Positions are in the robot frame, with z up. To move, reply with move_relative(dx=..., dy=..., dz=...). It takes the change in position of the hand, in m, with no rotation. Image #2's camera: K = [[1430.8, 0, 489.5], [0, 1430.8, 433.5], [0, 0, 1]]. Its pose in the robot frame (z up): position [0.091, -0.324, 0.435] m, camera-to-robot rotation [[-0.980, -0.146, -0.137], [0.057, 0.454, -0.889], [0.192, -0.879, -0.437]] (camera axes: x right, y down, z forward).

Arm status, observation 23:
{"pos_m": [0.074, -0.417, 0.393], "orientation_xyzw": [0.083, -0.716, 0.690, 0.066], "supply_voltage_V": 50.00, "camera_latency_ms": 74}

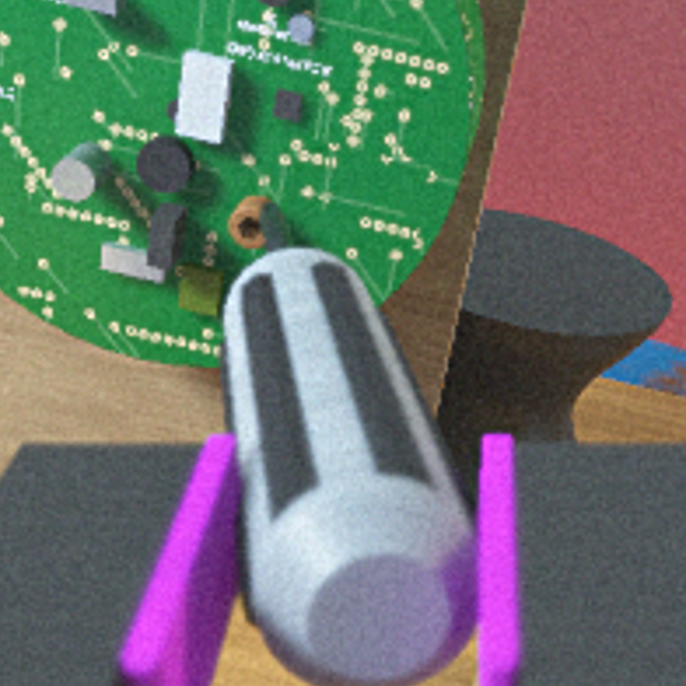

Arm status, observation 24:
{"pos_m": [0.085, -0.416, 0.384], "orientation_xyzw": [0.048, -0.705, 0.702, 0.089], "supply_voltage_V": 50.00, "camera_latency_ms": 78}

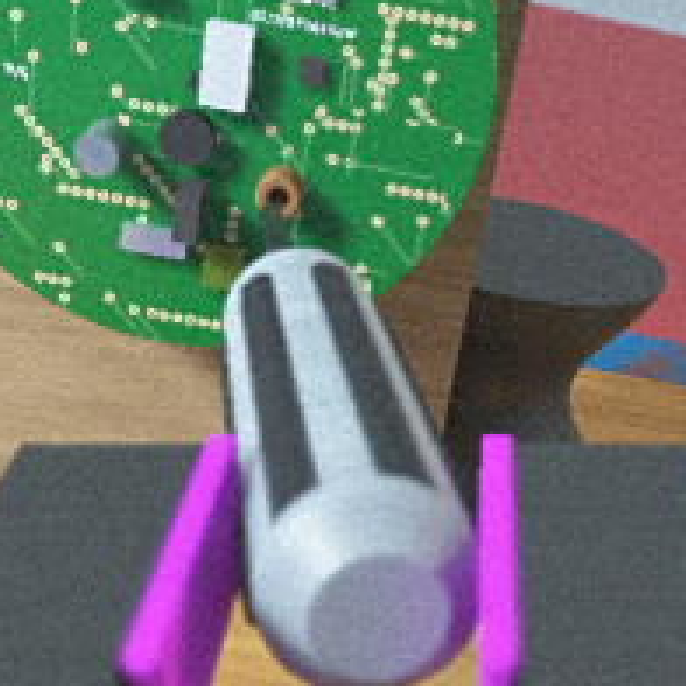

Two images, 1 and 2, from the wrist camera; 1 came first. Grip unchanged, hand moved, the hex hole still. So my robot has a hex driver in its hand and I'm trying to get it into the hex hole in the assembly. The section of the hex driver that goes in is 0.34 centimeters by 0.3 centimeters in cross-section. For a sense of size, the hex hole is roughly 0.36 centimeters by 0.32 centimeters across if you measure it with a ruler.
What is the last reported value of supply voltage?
50.00 V
